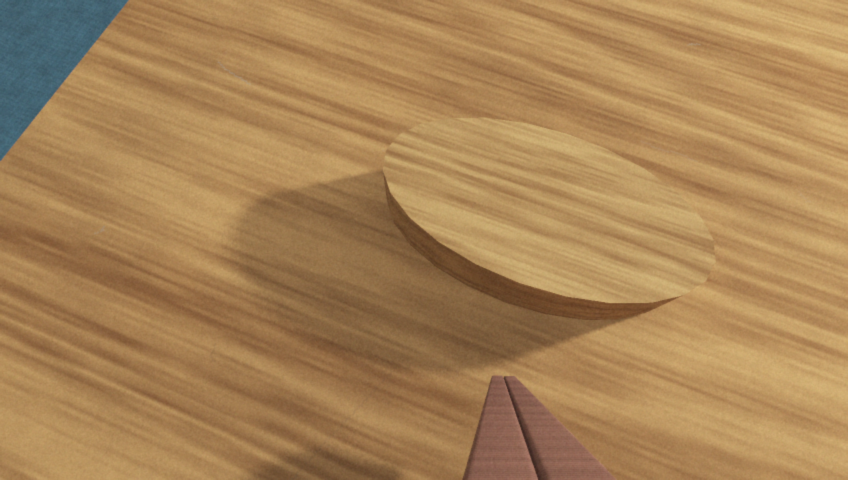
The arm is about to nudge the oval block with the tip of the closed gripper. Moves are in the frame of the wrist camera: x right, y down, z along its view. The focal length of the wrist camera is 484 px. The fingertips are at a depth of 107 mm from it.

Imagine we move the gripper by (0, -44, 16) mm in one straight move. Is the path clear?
No.
